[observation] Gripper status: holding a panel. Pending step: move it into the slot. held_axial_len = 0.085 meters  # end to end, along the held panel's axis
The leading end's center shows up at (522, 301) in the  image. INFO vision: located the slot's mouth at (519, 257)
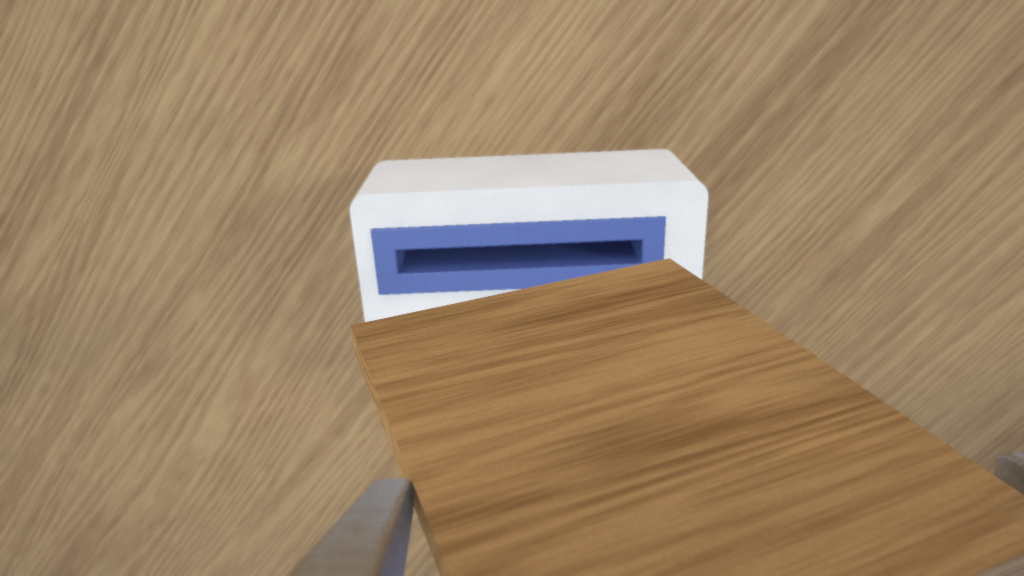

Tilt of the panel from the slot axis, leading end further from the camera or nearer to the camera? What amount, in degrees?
4 degrees nearer
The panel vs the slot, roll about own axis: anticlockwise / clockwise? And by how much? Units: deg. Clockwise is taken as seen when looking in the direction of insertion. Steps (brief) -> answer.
Across its leading end, its midline runs from (352, 337) to (668, 269)
Matched to the slot, that would run from (352, 337) to (668, 270)
So it's rolled about 0°
Answer: 0 degrees
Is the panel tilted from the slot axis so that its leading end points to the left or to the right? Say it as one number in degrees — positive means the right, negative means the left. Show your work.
Leading end at (522, 301)
50 mm back along its center line: (654, 447)
If it were straight, that would be at (534, 453)
The difference has a component of 122.7 px to the right
At about 7.06 px/mm, that's 122.7 / 7.06 = 17.4 mm
Its rear end leans asin(17.4 / 50) = 20° that way, so its leading end points to the left
Answer: -20
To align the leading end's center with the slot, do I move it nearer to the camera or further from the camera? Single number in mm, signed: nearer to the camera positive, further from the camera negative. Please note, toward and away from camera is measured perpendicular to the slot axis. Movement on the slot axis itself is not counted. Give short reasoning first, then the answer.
Leading end at (522, 301), slot at (519, 257)
Gap along the axis ≈ 60.1 mm
Pushed straight in, it lands at (515, 210)
Its miss has a component of 47.4 px nearer to the camera
Scale that way ≈ 3.31 px/mm
Offset = 47.4 / 3.31 = 14.3 mm
Answer: -14.3
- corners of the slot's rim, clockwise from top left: (395, 250), (642, 240), (641, 264), (398, 274)
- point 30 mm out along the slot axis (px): (523, 301)
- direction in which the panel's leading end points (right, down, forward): [-0.37, -0.41, 0.83]
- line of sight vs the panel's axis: 35 degrees
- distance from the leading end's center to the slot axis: 14.3 mm
